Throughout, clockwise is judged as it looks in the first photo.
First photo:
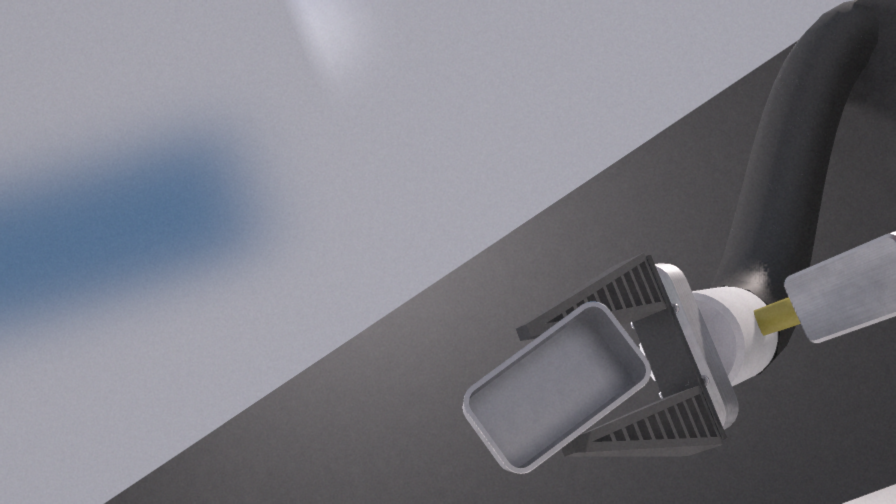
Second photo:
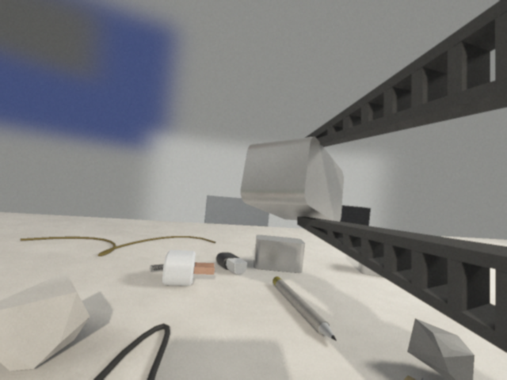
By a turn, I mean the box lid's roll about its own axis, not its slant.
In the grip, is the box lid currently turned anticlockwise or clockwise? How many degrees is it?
16° anticlockwise
